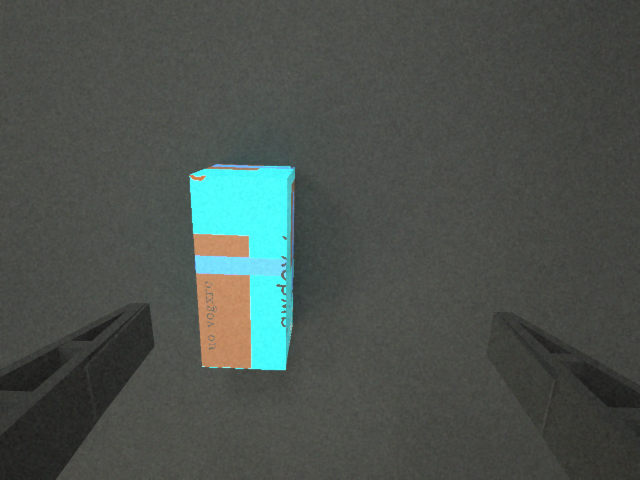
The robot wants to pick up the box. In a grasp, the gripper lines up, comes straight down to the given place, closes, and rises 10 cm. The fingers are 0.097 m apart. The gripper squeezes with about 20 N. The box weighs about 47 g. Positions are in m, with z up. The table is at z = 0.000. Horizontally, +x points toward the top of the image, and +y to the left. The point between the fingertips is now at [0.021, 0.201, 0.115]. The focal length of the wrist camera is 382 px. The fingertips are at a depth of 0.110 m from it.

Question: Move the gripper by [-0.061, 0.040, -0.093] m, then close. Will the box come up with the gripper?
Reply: Yes.

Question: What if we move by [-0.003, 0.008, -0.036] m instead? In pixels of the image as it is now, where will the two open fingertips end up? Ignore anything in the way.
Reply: [172, 285] and [427, 291]

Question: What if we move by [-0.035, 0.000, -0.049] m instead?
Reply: [211, 339] and [432, 345]

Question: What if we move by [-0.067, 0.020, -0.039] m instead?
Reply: [165, 415] and [386, 421]

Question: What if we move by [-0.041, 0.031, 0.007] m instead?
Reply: [57, 455] and [378, 464]
